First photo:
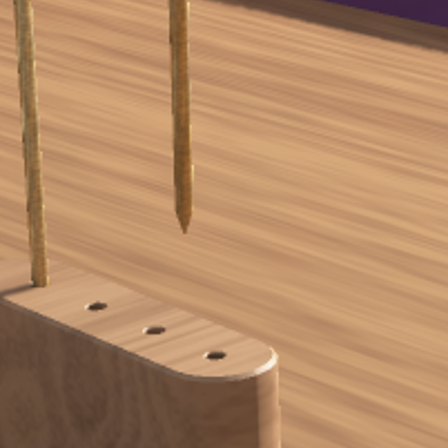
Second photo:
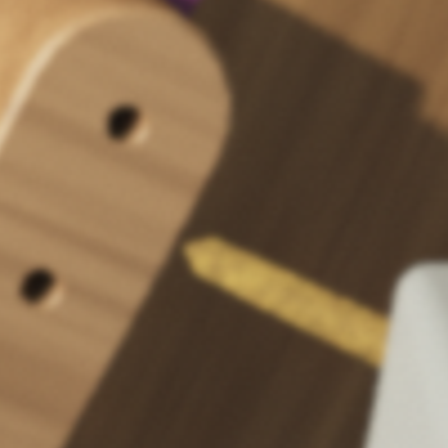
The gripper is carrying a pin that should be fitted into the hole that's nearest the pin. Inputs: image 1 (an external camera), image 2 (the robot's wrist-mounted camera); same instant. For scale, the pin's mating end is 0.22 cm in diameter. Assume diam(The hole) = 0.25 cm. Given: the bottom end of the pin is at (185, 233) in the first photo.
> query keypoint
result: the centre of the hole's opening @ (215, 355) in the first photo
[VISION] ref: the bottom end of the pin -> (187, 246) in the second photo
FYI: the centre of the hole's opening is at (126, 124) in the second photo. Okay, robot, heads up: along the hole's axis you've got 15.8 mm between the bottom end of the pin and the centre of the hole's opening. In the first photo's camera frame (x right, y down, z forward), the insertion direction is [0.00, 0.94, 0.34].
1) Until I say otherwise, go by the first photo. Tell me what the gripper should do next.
Swing the pin's rear end 10.6 degrees away from the camera, pivoting on its tip. Move the pin 3.1 mm right and 1.3 mm towards the camera. Then push it straight in.
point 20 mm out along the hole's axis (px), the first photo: (209, 203)
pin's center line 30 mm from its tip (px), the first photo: (178, 13)
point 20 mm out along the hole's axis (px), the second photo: (205, 213)
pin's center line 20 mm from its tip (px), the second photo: (342, 322)
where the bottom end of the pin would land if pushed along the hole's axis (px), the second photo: (127, 174)
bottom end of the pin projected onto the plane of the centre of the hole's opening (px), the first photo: (190, 352)
